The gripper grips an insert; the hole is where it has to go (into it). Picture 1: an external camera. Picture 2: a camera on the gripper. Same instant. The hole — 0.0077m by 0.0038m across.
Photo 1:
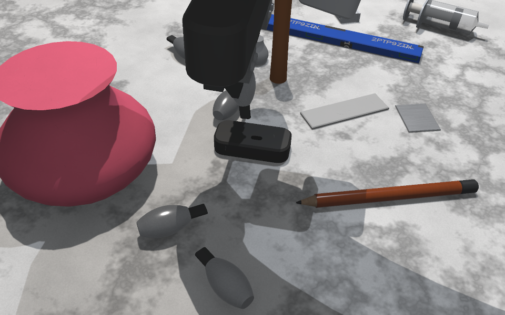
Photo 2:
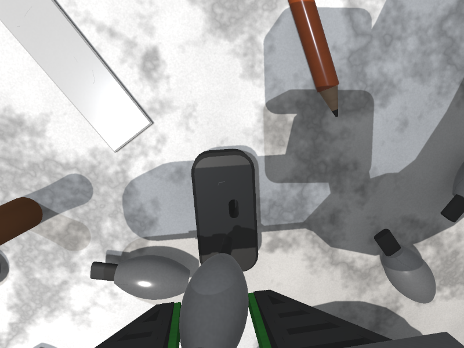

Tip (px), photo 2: (227, 244)
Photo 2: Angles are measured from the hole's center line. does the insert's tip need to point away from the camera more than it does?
yes
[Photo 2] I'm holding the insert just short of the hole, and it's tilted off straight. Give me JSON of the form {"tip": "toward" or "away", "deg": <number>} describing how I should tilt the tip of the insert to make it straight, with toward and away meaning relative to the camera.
{"tip": "away", "deg": 7}
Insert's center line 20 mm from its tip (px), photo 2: (218, 289)
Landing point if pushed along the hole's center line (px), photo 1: (245, 132)
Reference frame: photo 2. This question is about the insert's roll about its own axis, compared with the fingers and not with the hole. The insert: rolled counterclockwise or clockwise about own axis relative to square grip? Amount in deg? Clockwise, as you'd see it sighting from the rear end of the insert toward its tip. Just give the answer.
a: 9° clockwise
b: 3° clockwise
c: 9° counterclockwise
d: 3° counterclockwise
a
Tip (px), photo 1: (245, 117)
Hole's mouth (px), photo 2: (233, 208)
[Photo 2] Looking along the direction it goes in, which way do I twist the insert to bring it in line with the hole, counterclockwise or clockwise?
Twist it 10° counterclockwise.
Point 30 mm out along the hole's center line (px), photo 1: (257, 101)
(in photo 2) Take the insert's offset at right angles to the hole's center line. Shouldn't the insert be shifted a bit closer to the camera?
Yes
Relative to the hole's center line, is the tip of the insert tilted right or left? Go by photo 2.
Right
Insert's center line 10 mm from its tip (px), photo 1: (244, 103)
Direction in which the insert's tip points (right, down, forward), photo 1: [0.09, 0.85, 0.52]
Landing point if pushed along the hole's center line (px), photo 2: (225, 229)
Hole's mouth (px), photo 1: (256, 137)
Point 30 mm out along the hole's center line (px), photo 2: (243, 245)
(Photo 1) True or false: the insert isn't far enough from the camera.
False
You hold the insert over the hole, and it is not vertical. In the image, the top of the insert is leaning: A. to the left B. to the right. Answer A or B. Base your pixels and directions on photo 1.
A
